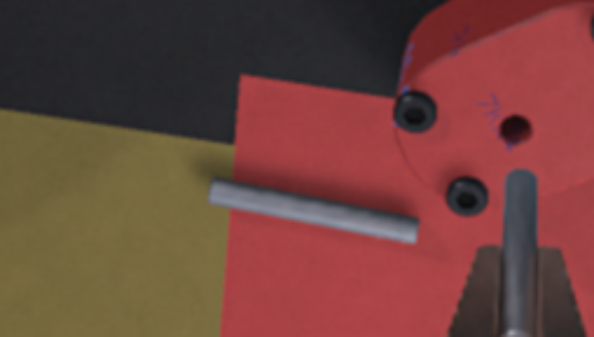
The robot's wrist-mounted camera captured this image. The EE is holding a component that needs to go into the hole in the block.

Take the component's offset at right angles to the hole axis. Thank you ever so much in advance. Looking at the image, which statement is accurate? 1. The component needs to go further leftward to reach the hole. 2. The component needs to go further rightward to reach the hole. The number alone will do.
1

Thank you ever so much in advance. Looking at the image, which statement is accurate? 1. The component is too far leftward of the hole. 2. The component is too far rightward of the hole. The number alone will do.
2

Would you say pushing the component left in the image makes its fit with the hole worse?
No

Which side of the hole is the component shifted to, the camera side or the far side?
The camera side, 2.8 mm.
